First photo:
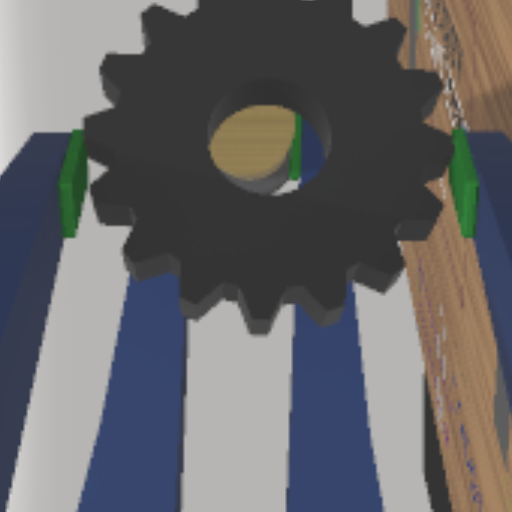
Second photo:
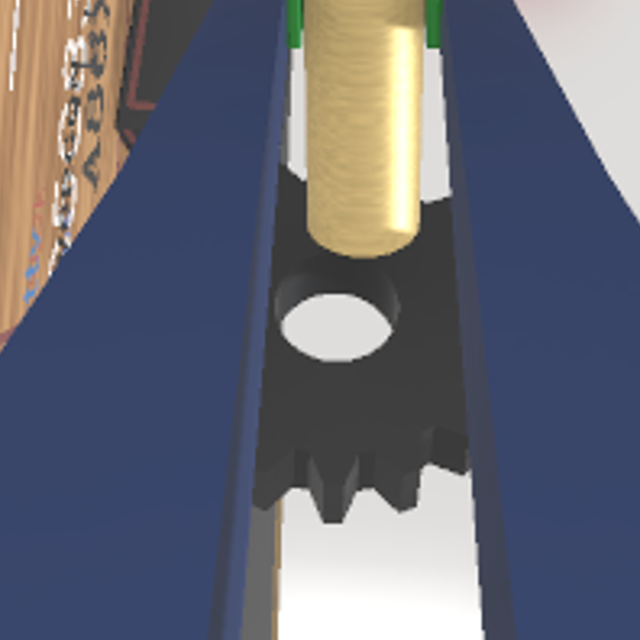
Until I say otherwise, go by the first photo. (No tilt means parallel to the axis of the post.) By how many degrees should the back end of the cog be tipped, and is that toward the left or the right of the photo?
2°, toward the left.

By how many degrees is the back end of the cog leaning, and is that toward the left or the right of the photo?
2°, toward the right.

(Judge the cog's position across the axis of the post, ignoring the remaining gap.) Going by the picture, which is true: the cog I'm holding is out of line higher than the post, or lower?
lower

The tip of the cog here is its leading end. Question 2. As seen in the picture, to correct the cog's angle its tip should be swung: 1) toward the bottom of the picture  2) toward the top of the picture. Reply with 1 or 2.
2

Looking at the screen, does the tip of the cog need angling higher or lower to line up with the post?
Higher

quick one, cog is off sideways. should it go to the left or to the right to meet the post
to the left

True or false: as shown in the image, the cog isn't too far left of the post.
True
